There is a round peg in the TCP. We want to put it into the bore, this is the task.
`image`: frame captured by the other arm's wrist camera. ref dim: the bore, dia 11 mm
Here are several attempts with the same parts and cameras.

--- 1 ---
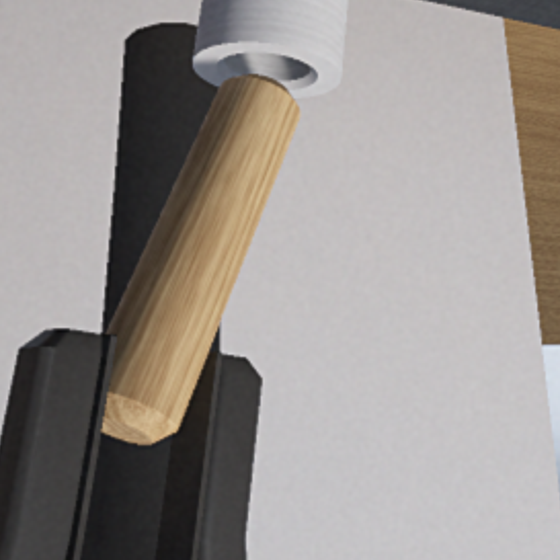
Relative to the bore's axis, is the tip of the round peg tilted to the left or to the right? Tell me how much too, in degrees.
Right, 14 degrees
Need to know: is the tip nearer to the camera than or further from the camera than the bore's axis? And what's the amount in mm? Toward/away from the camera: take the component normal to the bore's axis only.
0.0 mm
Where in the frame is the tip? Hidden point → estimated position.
(264, 91)

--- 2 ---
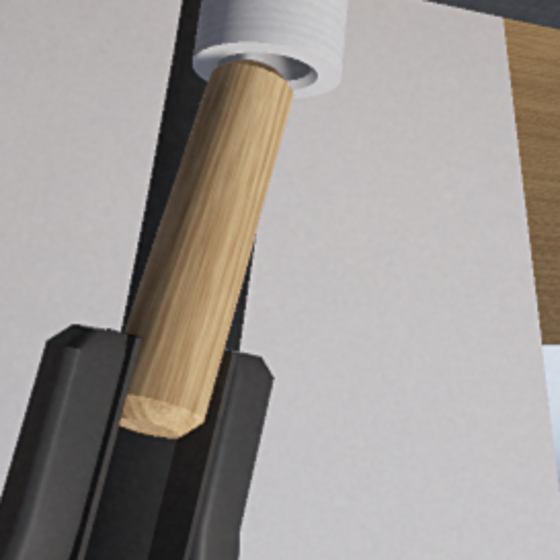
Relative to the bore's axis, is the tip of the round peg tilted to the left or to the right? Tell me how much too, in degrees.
Right, 9 degrees
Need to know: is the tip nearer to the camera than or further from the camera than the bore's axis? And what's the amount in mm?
Nearer, 1.0 mm
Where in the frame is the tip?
(255, 74)

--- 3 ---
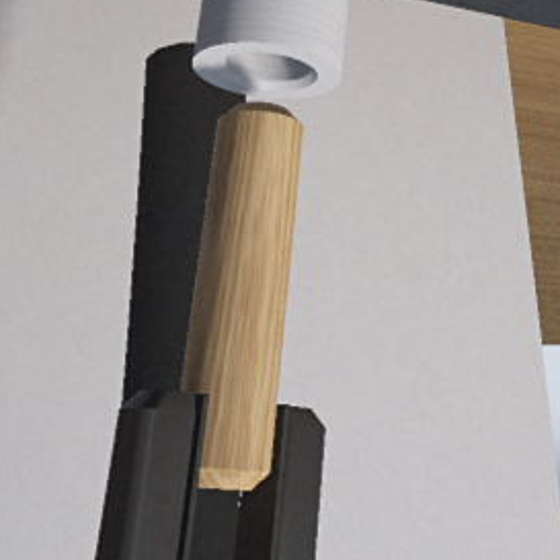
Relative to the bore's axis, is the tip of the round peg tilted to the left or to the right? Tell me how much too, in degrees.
0 degrees
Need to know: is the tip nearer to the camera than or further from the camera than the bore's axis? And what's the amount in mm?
0.0 mm
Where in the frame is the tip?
(262, 111)

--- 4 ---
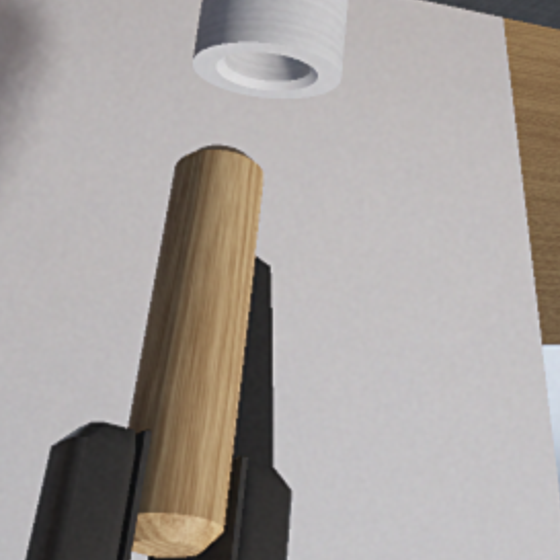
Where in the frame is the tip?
(221, 160)

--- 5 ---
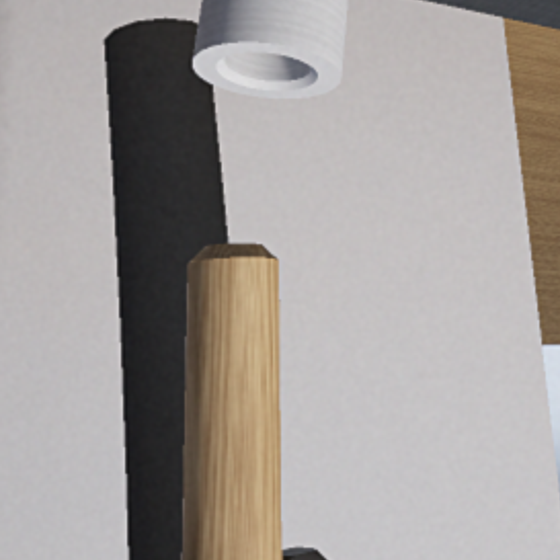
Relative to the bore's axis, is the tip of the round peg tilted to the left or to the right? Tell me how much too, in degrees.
Left, 7 degrees
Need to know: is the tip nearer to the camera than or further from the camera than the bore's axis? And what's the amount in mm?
Further, 1.7 mm
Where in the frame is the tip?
(233, 246)

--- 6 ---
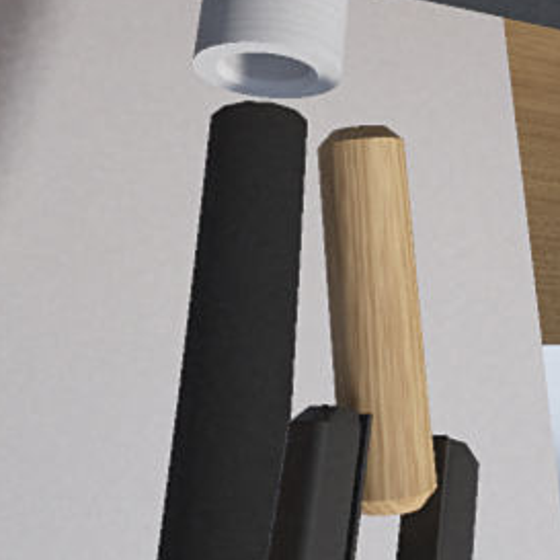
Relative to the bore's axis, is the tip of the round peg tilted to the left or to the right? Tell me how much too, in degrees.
Left, 9 degrees
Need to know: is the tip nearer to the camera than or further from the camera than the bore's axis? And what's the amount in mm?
Nearer, 2.9 mm
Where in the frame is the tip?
(359, 129)
